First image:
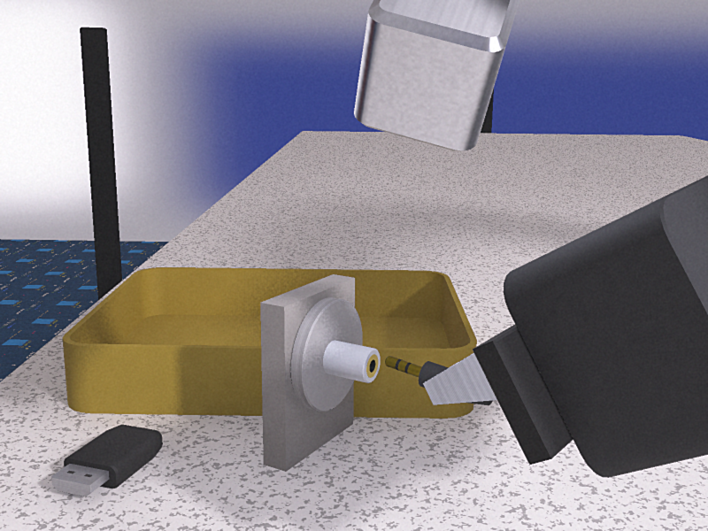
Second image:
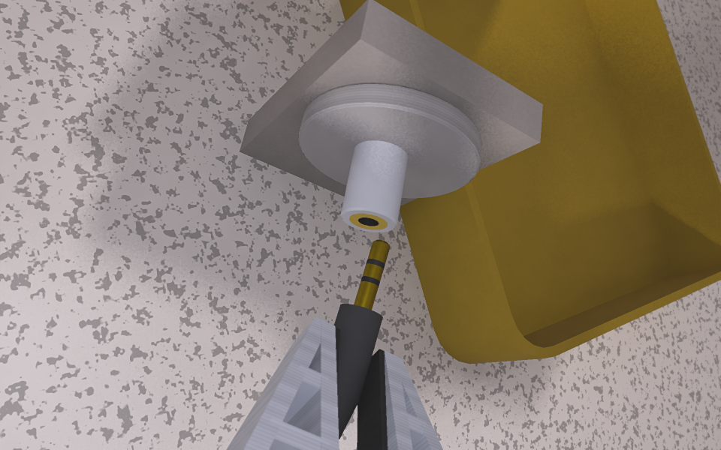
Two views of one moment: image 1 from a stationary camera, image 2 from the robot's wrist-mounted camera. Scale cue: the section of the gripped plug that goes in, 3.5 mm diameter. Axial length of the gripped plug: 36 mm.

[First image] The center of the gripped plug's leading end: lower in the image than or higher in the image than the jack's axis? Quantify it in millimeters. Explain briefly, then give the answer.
Tip at [387, 360], jack at [372, 365]
Gap along the axis ≈ 3.7 mm
Pushed straight in, it lands at [376, 358]
Its miss has a component of 8.4 px up in the image
Scale that way ≈ 3.16 px/mm
Offset = 8.4 / 3.16 = 2.7 mm
So: higher, 2.7 mm
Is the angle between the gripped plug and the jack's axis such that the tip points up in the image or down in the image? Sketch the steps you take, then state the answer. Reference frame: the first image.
Tip at [387, 360]
10 mm back along its center line: [414, 369]
If it were straight, that would be at [415, 366]
The difference has a component of 3.7 px down in the image
At about 3.24 px/mm, that's 3.7 / 3.24 = 1.1 mm
Its tail end leans asin(1.1 / 10) = 6° that way, so its tip points up in the image
So: up
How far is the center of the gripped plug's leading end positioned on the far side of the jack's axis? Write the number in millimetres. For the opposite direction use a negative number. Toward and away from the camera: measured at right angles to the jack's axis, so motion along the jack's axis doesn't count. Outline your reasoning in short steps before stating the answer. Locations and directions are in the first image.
The first image: tip at [387, 360], jack at [372, 365]
The second image: tip at [382, 242], jack at [368, 221]
Let g be the gap along the axis, d the offset away from the first image's camera, and s the offset downward in the first image
s ≈ -2.7 mm
In the first image it looks 4.2 mm out along the axis: 0.89 g + 0.45 d = 4.2
In the second image it looks 3.3 mm across the axis (right is positive): 0.62 d - 0.79 s = 3.3
Solving: g = 3.8 mm, d = 1.9 mm
So: 1.9
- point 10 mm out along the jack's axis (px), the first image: [400, 372]
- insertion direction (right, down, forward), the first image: [-0.86, -0.13, 0.49]
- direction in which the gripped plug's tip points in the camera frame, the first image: [-0.81, -0.23, 0.53]
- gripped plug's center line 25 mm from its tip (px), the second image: [344, 370]
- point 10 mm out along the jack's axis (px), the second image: [359, 270]
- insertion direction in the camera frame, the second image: [0.17, -0.91, 0.38]
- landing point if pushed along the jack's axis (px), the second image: [385, 224]
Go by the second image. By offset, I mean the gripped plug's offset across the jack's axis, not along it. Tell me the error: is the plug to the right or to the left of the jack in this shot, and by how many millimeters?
To the right, 3.3 millimeters
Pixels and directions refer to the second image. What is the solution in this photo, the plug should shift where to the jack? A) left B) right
A
